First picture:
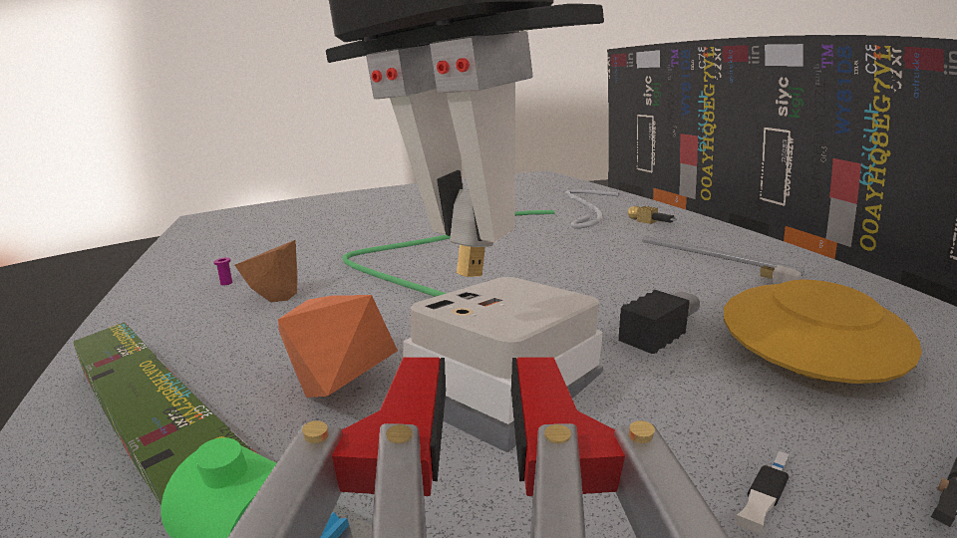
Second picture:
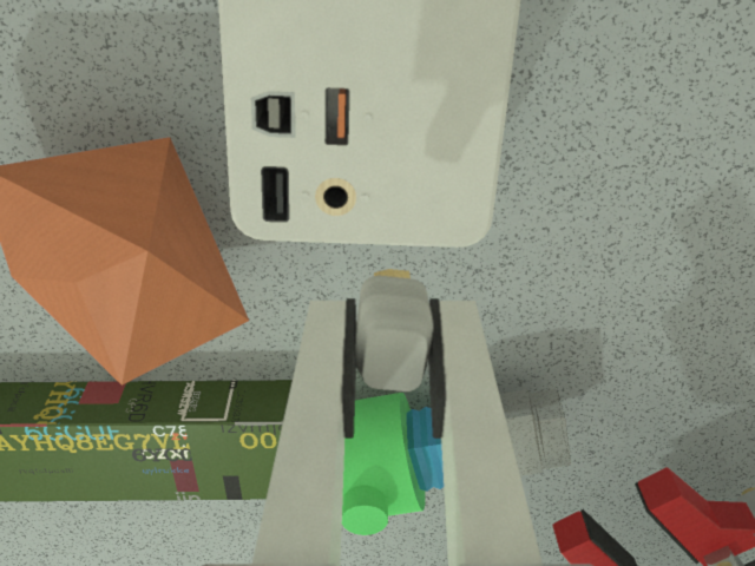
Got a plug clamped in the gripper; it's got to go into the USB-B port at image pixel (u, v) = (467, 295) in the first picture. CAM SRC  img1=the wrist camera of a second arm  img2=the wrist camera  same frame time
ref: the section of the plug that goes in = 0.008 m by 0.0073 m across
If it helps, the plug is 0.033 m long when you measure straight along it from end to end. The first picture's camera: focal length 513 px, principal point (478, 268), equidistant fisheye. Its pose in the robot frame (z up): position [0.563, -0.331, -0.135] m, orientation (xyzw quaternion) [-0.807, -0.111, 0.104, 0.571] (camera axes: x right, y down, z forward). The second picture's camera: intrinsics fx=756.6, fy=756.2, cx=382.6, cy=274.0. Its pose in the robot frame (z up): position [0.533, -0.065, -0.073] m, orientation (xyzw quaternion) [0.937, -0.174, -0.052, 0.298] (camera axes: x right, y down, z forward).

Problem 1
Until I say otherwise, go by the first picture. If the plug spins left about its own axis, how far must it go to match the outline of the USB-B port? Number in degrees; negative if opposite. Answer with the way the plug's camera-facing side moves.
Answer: -4
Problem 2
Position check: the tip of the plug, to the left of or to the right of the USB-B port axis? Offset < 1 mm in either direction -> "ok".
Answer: ok
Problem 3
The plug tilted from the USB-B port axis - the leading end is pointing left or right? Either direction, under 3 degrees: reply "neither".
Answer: Left
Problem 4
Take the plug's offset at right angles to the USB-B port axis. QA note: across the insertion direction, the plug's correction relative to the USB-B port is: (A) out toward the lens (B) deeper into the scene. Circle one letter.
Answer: B
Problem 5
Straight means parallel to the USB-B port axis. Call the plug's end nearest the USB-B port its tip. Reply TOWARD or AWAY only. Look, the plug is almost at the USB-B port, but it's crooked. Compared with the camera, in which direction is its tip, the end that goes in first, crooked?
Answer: TOWARD
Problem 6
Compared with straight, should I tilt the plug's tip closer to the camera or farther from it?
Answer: Farther from the camera.
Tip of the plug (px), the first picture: (468, 274)
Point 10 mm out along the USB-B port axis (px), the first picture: (468, 275)
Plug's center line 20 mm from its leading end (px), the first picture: (473, 223)
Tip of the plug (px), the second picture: (389, 286)
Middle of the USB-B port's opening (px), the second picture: (273, 114)
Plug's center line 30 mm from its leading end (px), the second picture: (394, 353)
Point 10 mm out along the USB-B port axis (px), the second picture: (267, 129)
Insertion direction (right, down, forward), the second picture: [-0.01, -0.49, 0.87]
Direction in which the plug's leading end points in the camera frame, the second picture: [-0.02, -0.38, 0.93]
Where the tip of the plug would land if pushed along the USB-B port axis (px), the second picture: (388, 241)
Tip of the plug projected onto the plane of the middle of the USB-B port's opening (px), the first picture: (467, 325)
